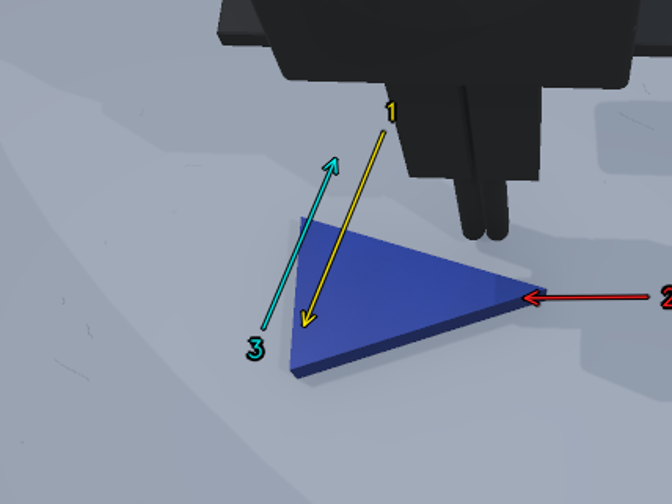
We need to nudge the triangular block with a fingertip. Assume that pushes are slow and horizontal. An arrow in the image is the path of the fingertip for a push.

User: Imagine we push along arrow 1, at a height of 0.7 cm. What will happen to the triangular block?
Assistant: It slides, and turns counterclockwise by about 50° (seen from above).
